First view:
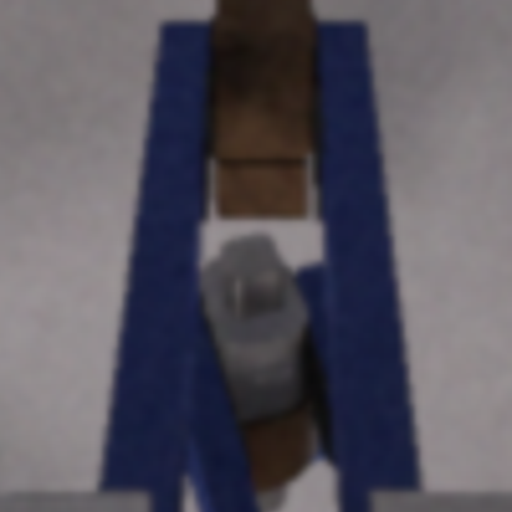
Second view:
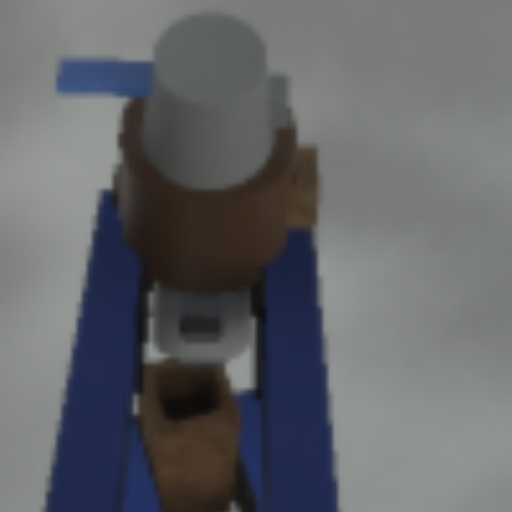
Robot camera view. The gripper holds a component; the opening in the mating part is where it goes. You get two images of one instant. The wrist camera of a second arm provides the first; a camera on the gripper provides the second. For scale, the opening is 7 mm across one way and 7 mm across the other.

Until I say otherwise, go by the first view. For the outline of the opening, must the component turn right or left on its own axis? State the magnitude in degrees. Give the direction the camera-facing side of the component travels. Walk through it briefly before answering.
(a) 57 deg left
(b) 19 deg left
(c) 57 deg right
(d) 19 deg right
Across its tip, its midline runs from [225, 261] to [278, 248]
Matched to the opening, that would run from [224, 254] to [279, 254]
So it's rolled about 19° right
=> b

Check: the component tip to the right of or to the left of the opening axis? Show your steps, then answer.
Tip at [252, 254], opening at [262, 187]
Gap along the axis ≈ 9.8 mm
Pushed straight in, it lands at [251, 190]
Its miss has a component of 10.9 px left
Scale that way ≈ 9.45 px/mm
Offset = 10.9 / 9.45 = 1.2 mm
=> Left
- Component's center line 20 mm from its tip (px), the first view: [251, 369]
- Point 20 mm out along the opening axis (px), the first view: [262, 313]
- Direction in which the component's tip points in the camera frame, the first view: [0.02, -0.79, -0.61]
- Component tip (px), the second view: [201, 342]
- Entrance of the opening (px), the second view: [188, 390]
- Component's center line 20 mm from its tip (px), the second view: [205, 224]
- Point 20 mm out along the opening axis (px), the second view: [191, 285]
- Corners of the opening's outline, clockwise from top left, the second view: [149, 372], [209, 358], [227, 409], [166, 424]
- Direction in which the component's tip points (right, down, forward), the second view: [-0.05, 0.67, 0.74]
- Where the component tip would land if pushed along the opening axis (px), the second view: [199, 391]

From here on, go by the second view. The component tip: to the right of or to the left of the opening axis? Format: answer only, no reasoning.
Right
